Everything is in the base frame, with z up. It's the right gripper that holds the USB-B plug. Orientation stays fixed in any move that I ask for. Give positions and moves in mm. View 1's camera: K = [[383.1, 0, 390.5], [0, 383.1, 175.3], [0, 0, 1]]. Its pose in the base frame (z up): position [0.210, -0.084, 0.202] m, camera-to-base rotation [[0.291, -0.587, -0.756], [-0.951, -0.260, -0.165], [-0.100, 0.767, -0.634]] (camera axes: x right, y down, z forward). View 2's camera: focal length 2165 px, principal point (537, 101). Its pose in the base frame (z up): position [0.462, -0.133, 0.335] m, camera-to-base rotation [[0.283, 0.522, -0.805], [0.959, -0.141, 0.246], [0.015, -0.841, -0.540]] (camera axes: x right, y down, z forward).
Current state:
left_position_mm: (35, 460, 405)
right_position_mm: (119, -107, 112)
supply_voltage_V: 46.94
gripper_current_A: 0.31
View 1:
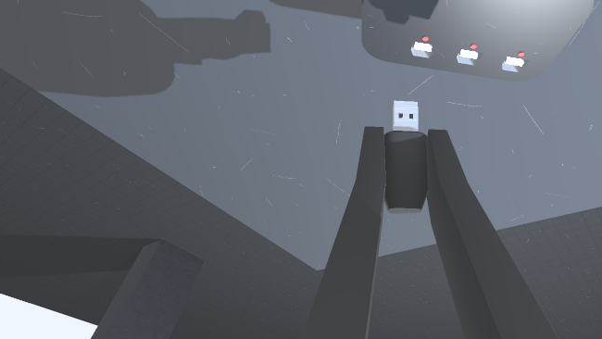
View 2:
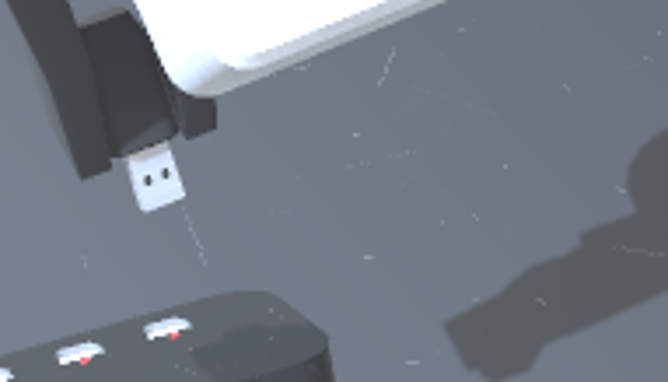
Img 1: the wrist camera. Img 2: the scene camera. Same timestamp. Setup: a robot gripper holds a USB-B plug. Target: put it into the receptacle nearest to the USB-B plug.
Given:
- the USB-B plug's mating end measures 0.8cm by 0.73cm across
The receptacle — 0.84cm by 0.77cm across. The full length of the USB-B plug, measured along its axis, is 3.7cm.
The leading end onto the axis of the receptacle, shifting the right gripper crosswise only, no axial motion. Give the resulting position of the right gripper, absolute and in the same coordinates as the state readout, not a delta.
(119, -111, 112)
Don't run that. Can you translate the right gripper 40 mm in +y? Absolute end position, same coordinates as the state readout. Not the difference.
(119, -67, 112)
